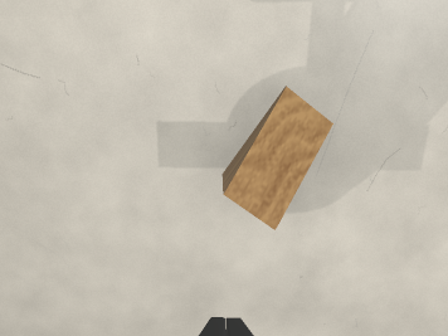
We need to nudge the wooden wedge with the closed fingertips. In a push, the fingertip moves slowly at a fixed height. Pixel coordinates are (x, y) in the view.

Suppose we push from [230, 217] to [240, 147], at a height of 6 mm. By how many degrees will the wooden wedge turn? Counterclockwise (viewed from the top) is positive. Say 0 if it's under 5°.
-25
